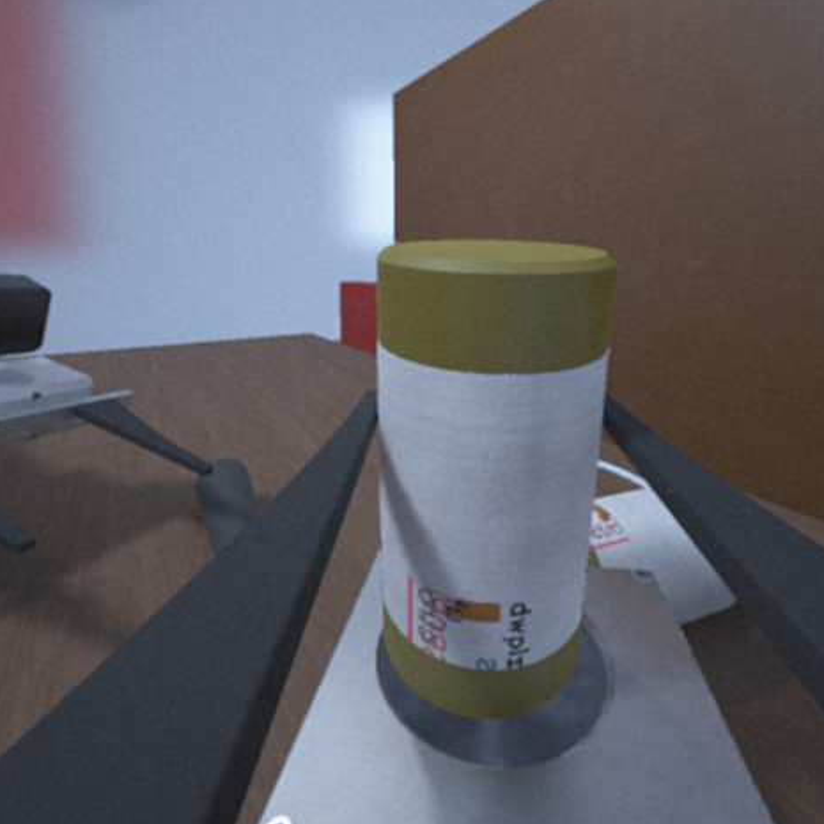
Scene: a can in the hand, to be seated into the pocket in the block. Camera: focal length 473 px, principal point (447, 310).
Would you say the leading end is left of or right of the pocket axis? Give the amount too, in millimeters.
left, 4 mm
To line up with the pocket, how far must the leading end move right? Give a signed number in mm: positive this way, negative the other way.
4
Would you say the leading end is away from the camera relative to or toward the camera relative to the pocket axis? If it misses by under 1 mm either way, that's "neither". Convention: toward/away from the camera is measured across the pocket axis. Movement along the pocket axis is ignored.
away
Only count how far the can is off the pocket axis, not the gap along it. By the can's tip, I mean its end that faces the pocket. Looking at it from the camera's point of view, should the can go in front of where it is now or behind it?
front
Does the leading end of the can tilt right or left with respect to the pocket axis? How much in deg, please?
left, 1.5°
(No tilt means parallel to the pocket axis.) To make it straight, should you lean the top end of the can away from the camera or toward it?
away
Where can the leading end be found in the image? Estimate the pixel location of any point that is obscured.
(480, 621)
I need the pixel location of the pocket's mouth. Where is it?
(492, 646)
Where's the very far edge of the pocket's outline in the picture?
(491, 575)
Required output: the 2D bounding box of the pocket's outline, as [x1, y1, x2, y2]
[383, 574, 606, 759]
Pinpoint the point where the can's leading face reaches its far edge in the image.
(481, 557)
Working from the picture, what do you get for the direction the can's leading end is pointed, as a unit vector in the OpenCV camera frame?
[-0.02, 0.98, 0.22]
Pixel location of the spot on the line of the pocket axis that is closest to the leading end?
(492, 634)
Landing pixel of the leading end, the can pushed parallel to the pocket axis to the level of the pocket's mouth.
(479, 632)
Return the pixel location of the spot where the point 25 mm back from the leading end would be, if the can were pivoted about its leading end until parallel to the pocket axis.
(480, 540)
